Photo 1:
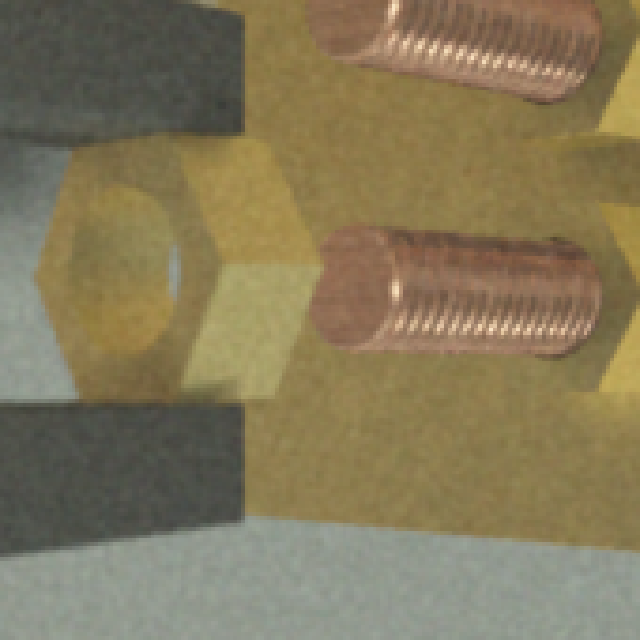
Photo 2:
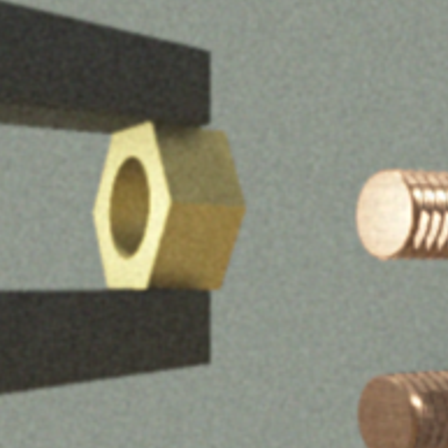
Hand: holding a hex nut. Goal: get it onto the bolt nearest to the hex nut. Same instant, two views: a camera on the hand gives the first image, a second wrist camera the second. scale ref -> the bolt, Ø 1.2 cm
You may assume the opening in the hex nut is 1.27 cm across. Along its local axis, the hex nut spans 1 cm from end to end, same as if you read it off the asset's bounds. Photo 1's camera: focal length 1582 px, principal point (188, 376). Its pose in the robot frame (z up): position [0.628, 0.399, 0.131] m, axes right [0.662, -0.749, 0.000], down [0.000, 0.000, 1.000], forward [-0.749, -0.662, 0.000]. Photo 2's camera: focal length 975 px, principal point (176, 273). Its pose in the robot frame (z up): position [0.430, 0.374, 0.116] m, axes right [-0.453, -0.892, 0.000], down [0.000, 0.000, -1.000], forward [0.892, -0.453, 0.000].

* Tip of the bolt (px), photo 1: (348, 287)
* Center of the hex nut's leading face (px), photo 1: (223, 272)
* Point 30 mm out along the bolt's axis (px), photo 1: (88, 273)
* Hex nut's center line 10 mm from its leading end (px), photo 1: (124, 271)
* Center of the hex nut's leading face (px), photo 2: (202, 213)
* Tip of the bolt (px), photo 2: (383, 214)
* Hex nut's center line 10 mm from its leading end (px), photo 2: (130, 207)
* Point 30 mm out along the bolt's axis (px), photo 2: (176, 207)
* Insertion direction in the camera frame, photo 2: [0.89, 0.00, 0.45]
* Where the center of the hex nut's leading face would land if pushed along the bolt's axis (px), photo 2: (348, 217)
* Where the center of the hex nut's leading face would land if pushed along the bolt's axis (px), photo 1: (412, 283)

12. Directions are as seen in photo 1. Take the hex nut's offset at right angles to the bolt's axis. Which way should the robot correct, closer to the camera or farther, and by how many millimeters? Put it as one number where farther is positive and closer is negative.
+7.5 mm

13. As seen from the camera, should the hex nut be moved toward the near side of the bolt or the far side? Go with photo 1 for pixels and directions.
far

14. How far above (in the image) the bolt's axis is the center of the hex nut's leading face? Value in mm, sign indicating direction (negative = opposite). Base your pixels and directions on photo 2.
-0.6
